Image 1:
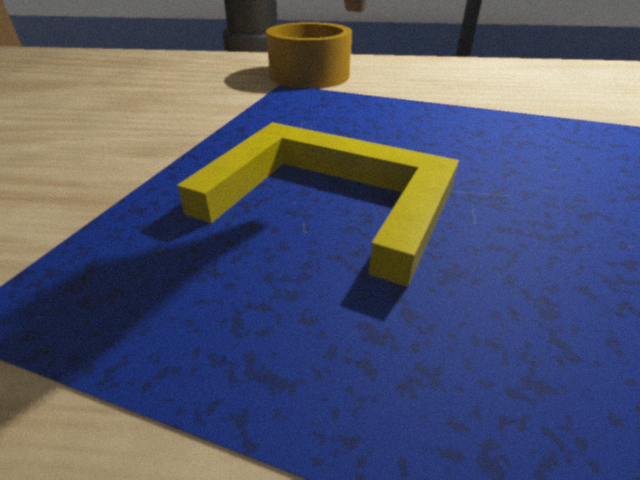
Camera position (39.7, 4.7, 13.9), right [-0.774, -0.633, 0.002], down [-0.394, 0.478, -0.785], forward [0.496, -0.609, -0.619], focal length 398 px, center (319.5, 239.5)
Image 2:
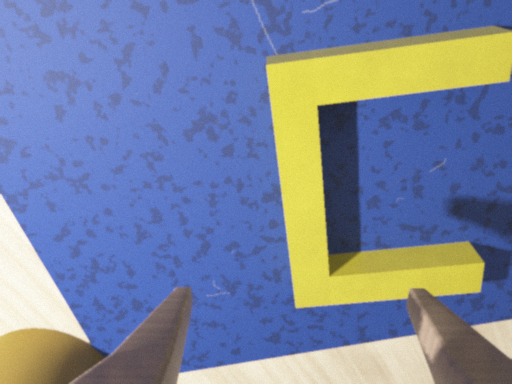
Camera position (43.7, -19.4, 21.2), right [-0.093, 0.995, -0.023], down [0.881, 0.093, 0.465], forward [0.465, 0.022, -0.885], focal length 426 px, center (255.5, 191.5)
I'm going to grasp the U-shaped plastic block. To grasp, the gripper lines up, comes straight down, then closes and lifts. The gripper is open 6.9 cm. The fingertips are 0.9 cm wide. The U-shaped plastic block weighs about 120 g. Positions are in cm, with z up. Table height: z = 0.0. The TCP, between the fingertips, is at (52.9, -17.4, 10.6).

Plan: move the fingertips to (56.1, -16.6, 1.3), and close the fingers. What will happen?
It's held firmly, and lifts cleanly.

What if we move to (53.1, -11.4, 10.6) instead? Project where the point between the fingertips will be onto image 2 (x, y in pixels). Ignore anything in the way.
(481, 316)

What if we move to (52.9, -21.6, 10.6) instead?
(170, 285)
